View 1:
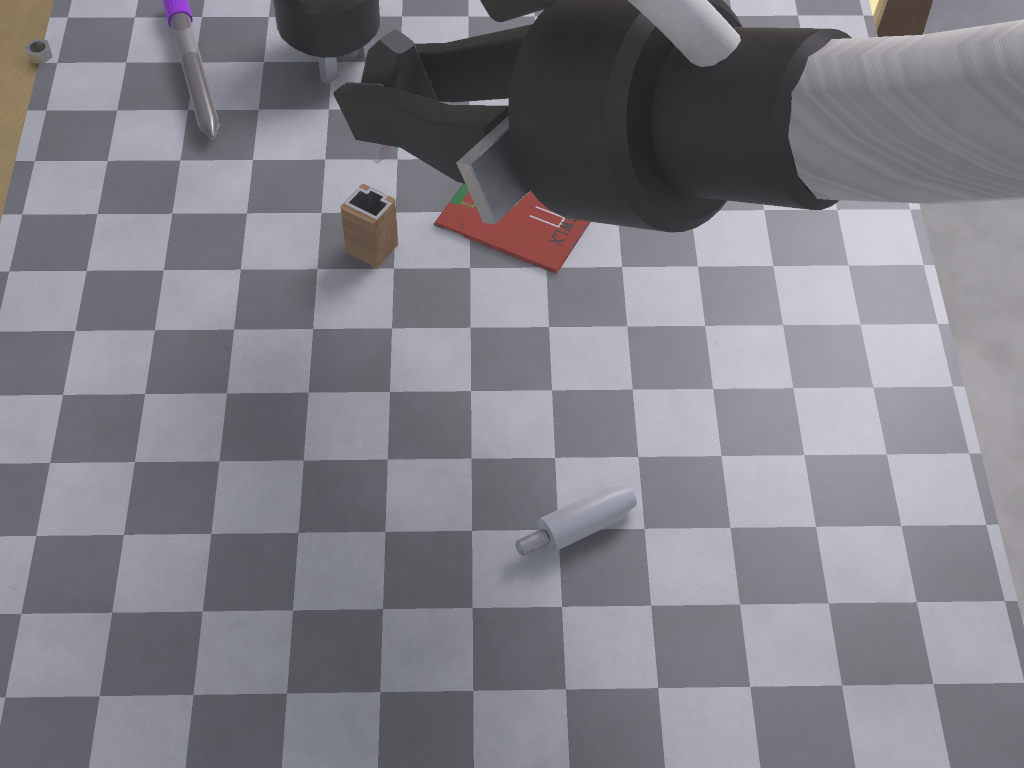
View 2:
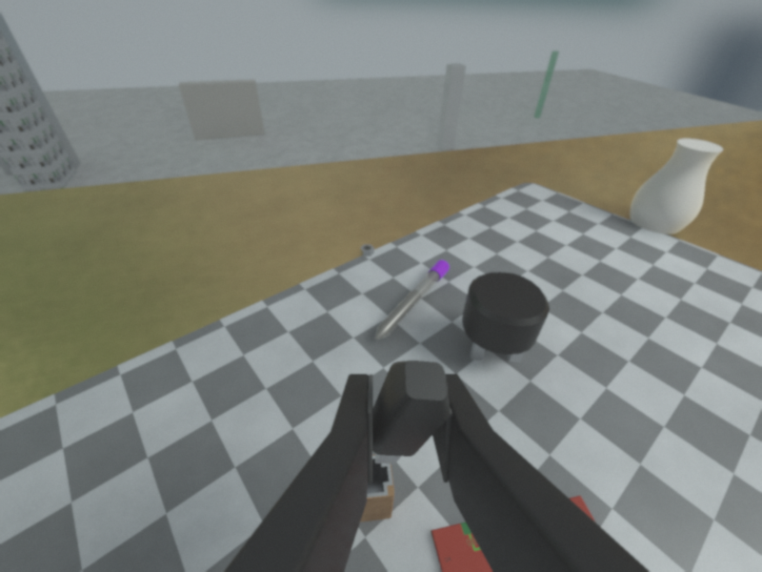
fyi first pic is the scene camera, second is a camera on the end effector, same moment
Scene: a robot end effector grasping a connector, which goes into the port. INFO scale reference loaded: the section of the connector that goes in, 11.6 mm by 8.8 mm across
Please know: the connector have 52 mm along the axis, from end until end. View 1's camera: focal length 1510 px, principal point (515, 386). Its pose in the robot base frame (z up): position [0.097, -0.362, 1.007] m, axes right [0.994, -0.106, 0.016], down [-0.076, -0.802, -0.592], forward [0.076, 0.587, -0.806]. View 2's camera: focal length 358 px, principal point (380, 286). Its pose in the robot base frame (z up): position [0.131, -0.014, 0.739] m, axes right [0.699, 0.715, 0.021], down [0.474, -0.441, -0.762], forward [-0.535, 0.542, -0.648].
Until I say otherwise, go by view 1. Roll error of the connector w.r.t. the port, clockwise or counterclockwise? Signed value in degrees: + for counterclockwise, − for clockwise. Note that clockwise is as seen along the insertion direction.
-6

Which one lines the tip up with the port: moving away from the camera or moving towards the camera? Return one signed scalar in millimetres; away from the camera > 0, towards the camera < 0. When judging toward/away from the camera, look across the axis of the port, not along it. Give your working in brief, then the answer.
View 1: tip at (370, 150), port at (368, 203)
View 2: tip at (385, 444), port at (372, 475)
Let g be the gap along the axis, d the offset away from view 1's camera, and s the offset to the right in view 1
s ≈ 2.6 mm
In view 1 it looks 18.6 mm out along the axis: 0.69 g + 0.73 d = 18.6
In view 2 it looks 3.9 mm across the axis (right is positive): 0.71 d + 0.71 s = 3.9
Solving: g = 23.9 mm, d = 2.9 mm
=> -2.9

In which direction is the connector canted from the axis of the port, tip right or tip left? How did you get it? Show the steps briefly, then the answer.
Tip at (370, 150)
50 mm back along its center line: (396, 45)
If it were straight, that would be at (361, 42)
The difference has a component of 34.8 px right
At about 3.02 px/mm, that's 34.8 / 3.02 = 11.5 mm
Its rear end leans asin(11.5 / 50) = 13° that way, so its tip points left
=> Left
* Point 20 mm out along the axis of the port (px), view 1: (364, 165)
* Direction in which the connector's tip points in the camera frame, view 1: [-0.25, 0.58, 0.78]
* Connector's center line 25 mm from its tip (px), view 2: (400, 419)
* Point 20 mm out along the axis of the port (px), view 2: (373, 450)
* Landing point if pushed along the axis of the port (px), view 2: (383, 474)
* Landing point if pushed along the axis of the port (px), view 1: (374, 197)
